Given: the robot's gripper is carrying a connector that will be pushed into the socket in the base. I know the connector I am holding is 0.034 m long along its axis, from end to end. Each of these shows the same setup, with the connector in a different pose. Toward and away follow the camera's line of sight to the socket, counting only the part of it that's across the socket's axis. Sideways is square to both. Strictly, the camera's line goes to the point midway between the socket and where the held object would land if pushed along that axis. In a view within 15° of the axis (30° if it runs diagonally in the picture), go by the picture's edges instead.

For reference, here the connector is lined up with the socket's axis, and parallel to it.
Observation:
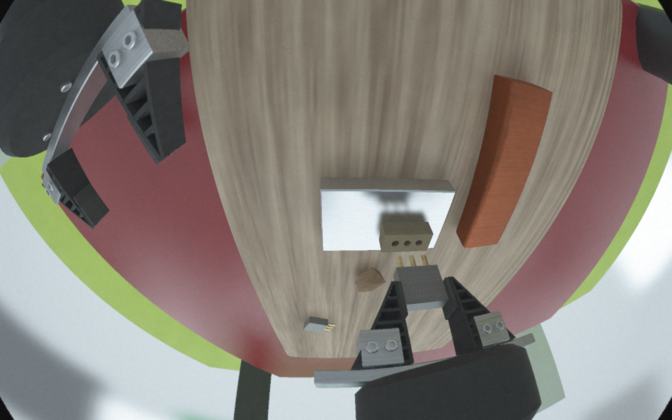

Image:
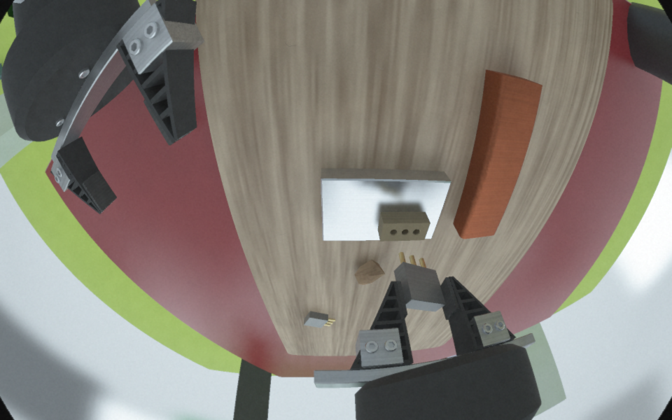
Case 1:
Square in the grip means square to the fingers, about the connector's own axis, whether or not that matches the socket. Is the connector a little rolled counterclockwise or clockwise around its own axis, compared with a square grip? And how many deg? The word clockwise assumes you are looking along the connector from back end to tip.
Clockwise, 23°
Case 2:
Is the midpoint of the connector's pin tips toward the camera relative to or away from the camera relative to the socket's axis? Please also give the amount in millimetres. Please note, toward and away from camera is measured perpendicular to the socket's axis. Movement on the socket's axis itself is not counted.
Away, 1.8 mm
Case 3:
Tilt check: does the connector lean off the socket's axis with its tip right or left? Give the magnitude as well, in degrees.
Right, 1°
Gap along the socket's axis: 19.1 mm

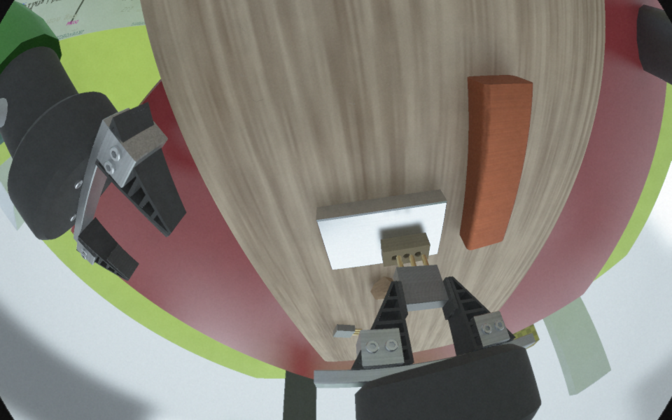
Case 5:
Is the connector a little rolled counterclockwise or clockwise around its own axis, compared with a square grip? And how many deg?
0°
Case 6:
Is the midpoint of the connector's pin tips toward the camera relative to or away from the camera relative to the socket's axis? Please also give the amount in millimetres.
Toward, 11.4 mm
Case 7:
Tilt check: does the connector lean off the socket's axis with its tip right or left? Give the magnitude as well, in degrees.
0°
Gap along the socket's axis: 9.7 mm

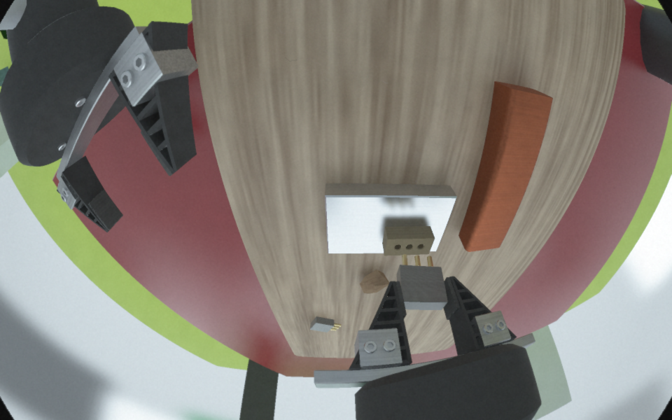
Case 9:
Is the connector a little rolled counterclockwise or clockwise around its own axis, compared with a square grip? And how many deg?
0°
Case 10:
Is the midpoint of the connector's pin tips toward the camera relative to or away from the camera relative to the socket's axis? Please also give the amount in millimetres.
Toward, 3.8 mm
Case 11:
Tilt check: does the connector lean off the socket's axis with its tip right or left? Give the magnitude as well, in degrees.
Right, 6°
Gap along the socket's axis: 12.0 mm

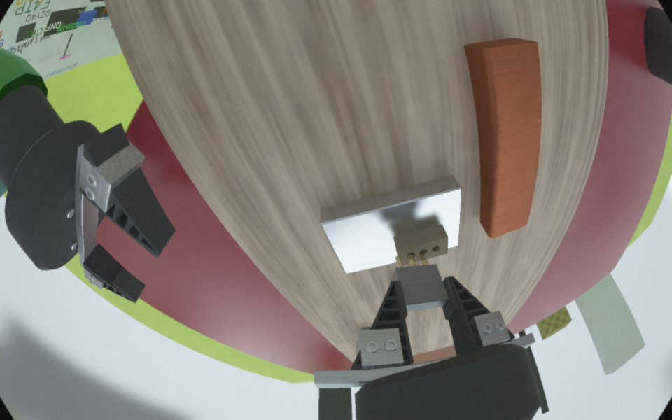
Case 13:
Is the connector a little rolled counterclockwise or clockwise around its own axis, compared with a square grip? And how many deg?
0°
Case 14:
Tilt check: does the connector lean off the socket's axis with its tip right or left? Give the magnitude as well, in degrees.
Left, 1°
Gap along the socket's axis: 0.4 mm

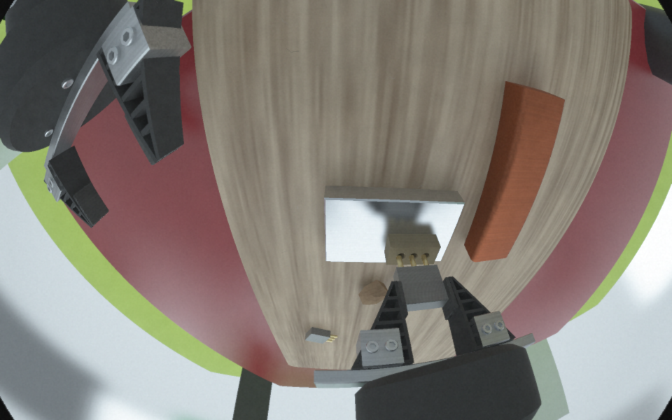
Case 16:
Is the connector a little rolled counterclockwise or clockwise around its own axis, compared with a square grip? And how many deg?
0°
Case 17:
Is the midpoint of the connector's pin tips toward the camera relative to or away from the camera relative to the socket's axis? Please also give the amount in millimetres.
Toward, 1.1 mm
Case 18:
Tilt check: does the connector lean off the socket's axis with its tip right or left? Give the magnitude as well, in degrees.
Left, 1°
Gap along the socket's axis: 0.6 mm
